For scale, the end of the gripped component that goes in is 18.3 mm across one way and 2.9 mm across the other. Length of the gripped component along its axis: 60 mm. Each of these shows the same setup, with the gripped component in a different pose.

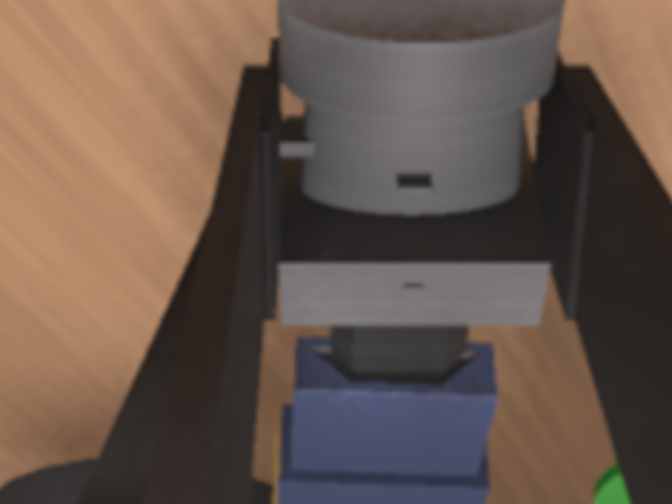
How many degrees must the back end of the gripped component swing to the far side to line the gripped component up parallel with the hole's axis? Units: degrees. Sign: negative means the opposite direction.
-6
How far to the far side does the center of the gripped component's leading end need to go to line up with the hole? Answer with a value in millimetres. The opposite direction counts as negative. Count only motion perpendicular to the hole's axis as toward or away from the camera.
6.6
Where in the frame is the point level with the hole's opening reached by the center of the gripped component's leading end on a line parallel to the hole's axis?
(392, 405)
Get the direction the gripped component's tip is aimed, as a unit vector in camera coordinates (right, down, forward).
[0.00, 0.73, 0.68]

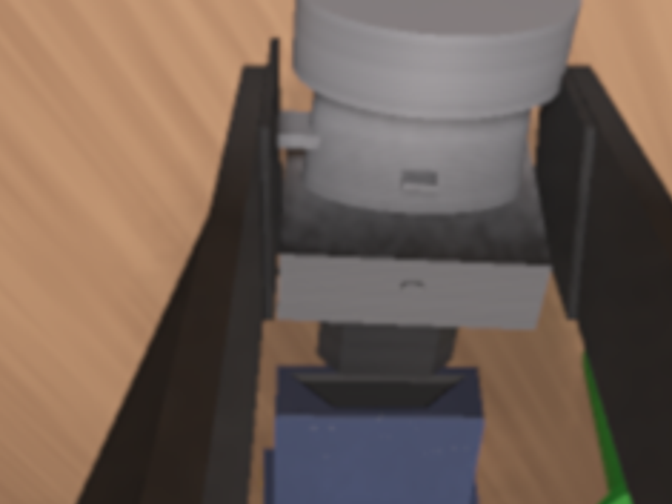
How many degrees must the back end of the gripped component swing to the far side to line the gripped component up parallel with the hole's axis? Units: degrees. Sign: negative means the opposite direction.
-1
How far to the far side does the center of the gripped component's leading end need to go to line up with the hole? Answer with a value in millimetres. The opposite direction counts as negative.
3.9
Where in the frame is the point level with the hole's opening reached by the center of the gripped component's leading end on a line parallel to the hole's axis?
(380, 414)
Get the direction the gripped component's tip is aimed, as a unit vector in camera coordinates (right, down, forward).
[-0.06, 0.75, 0.66]

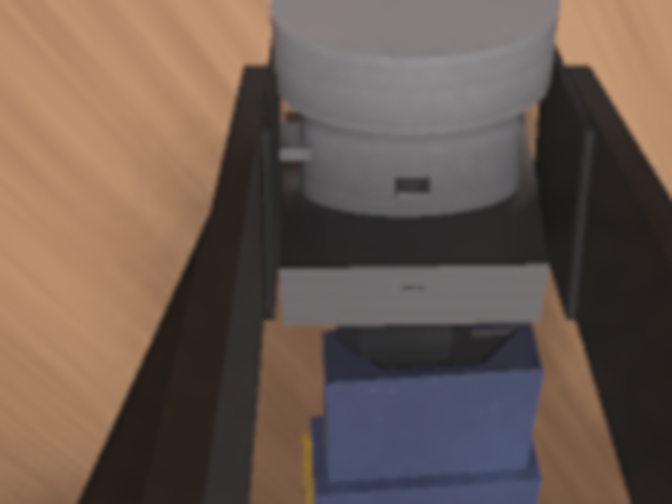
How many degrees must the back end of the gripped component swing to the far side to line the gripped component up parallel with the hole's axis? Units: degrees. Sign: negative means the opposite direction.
2
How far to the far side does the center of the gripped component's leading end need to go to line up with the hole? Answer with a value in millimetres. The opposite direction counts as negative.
0.7
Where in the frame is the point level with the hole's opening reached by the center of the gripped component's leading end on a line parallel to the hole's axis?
(403, 351)
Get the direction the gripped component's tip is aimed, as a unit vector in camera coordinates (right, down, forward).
[0.03, 0.69, 0.72]

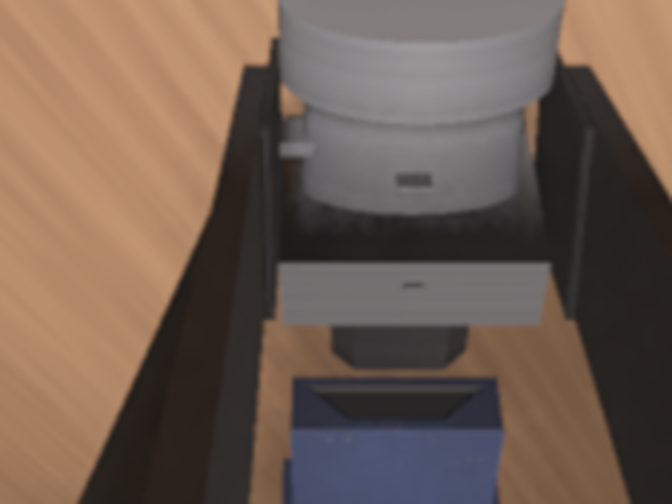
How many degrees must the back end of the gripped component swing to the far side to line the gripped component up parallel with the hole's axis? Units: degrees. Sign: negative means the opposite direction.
0
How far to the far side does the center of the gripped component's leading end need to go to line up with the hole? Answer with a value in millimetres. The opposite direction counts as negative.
0.0
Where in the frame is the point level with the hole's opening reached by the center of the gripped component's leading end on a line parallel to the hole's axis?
(396, 402)
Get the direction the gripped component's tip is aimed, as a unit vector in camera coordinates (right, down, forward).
[0.00, 0.73, 0.68]

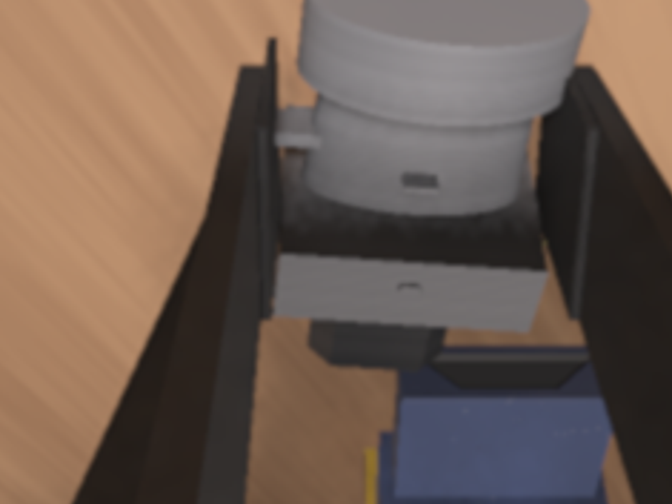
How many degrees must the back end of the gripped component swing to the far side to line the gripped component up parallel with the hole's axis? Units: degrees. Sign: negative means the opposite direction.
-1
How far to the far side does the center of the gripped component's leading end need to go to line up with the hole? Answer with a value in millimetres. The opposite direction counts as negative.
3.1
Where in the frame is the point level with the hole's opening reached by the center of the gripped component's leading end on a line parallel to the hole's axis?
(373, 374)
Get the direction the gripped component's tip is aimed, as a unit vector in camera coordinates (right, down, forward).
[-0.10, 0.72, 0.68]

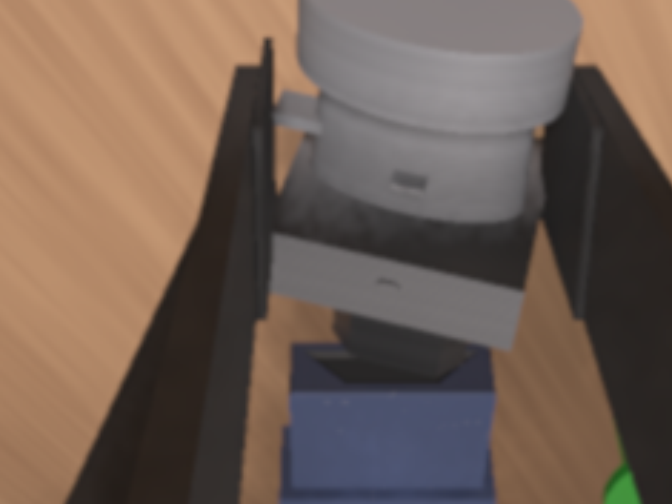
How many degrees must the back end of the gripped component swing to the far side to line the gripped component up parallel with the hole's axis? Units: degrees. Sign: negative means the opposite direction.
1
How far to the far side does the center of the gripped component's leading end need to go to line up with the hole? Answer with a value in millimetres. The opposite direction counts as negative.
5.7
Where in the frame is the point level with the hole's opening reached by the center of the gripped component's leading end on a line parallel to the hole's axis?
(391, 399)
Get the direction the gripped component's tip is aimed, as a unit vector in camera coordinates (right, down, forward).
[-0.04, 0.71, 0.70]
